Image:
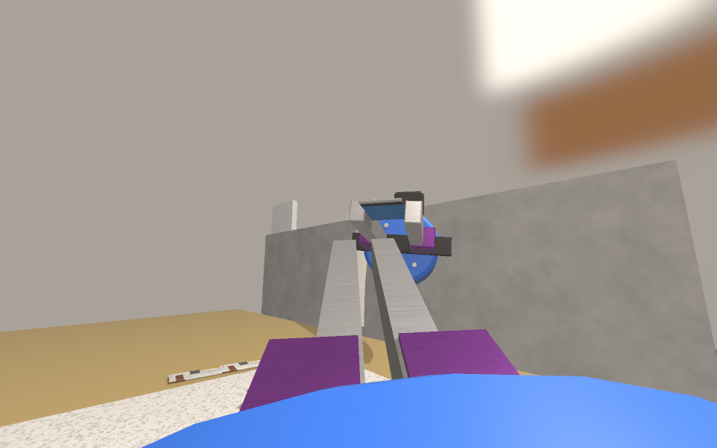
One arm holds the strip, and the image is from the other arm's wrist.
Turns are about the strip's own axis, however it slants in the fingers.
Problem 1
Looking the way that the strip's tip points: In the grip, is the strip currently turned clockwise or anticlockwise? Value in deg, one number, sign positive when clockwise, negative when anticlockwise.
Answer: 5

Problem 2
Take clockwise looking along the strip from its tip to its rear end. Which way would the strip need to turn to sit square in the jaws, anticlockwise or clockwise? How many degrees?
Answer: 5 degrees clockwise

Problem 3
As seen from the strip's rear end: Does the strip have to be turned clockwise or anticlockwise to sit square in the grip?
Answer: anticlockwise
